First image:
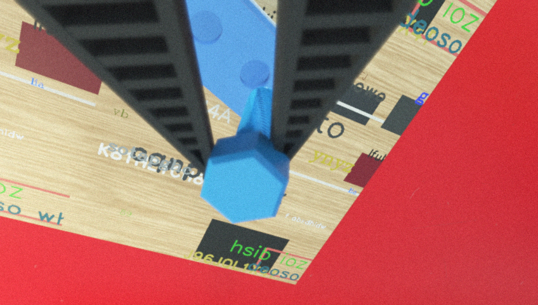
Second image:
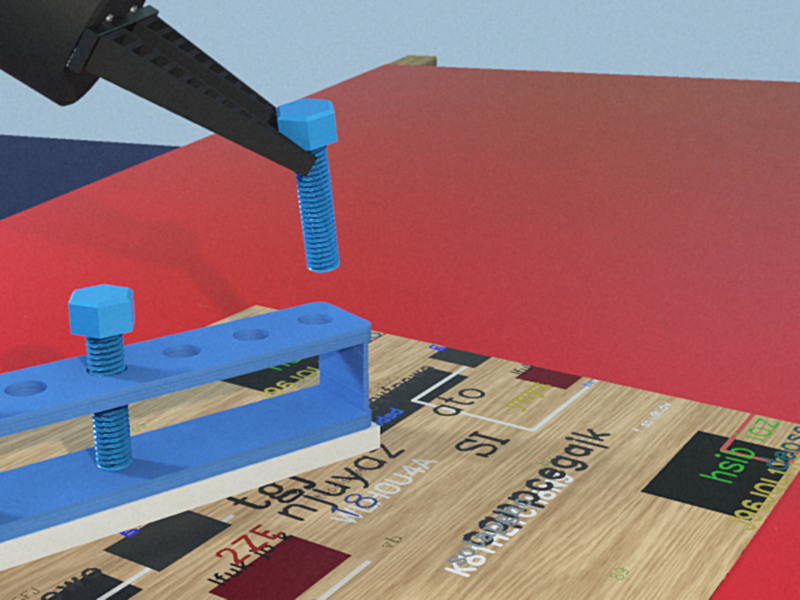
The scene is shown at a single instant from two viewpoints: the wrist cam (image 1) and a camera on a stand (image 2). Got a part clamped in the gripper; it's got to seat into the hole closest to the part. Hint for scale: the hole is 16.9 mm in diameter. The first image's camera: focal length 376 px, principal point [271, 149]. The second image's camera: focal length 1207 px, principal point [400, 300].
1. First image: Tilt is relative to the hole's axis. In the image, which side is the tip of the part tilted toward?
Right
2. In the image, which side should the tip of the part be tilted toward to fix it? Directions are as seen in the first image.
Left
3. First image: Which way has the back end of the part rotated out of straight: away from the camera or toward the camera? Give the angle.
Toward the camera, 6°
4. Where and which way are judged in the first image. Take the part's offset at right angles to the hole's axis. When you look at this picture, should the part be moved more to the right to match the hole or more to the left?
left
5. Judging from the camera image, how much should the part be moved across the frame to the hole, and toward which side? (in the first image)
0.8 mm toward the left
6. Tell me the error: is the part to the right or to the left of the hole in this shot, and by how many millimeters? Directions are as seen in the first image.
To the right, 0.8 millimeters
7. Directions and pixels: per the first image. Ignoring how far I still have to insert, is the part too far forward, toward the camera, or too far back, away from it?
It's too far back.
